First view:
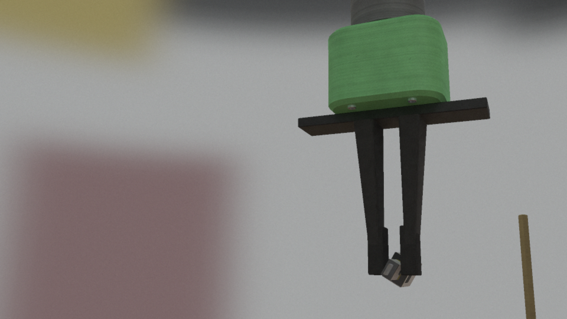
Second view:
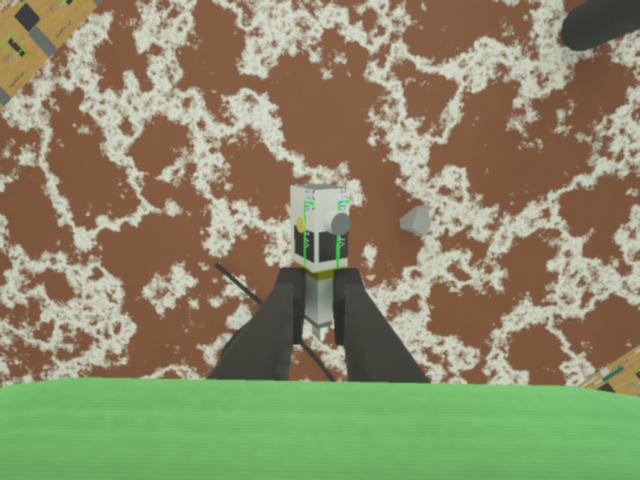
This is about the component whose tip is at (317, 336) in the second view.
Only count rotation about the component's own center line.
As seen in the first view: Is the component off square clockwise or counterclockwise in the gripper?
clockwise

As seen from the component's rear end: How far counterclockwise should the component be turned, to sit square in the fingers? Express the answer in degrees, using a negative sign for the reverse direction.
-32

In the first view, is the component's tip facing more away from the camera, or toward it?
toward
